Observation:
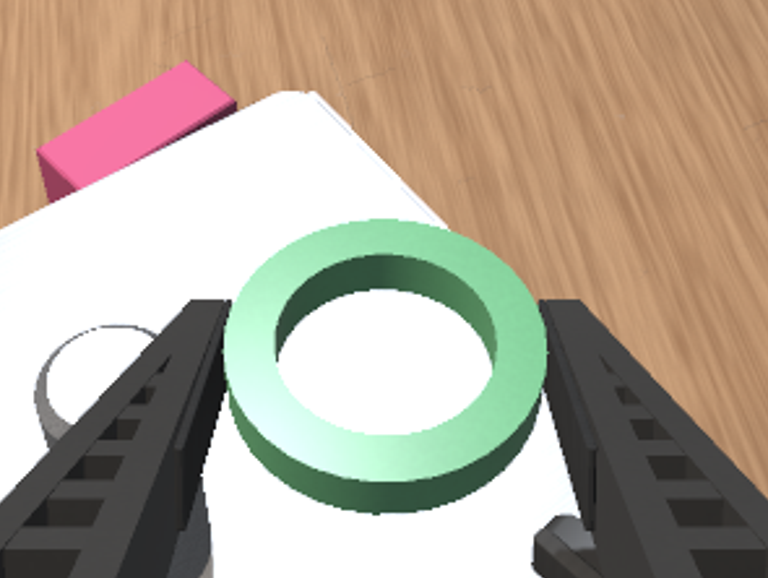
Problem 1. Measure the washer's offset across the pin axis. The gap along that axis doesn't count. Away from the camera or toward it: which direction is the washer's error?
Toward the camera.

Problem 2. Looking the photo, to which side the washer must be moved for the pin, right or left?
Left

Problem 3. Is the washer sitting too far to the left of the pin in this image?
No

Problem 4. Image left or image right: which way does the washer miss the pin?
Image right

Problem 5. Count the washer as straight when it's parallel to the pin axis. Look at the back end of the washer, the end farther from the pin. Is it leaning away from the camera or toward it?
Away

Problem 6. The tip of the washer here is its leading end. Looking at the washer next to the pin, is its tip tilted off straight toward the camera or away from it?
Its tip is tilted off toward the camera.

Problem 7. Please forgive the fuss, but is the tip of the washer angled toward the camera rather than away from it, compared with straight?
Yes
